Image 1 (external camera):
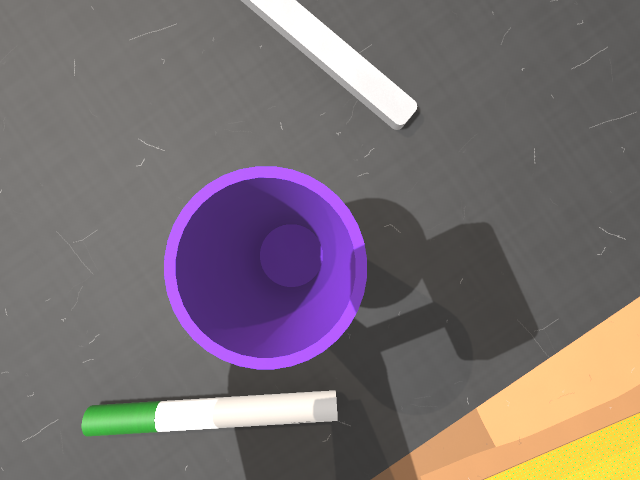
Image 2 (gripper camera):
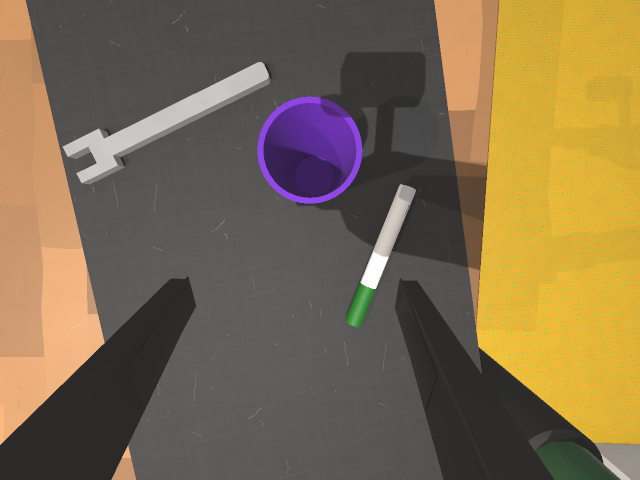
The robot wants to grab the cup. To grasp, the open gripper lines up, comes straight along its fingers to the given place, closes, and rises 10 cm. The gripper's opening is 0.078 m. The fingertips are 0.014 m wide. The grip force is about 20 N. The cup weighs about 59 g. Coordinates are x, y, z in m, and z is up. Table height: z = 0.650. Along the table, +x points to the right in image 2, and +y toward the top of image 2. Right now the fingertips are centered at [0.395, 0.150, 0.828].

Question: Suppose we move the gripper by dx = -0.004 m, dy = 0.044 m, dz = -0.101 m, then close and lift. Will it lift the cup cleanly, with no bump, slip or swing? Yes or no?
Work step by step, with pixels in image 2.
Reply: Open fingertips: [247, 195] and [356, 196]
Their height above the table: 0.077 m
Way in: clear.
The fingers overlap it by 0.031 m from their tips.
They only catch its edge, so the first finger pushes it aside.
Answer: No

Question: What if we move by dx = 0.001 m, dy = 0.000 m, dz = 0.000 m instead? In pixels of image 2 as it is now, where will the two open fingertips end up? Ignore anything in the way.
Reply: [194, 291] and [398, 293]

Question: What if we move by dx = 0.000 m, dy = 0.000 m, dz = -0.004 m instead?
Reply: [197, 288] and [394, 290]

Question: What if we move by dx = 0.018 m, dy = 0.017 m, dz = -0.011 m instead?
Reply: [246, 245] and [435, 247]

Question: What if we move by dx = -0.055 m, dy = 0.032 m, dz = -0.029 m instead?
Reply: [100, 209] and [265, 210]
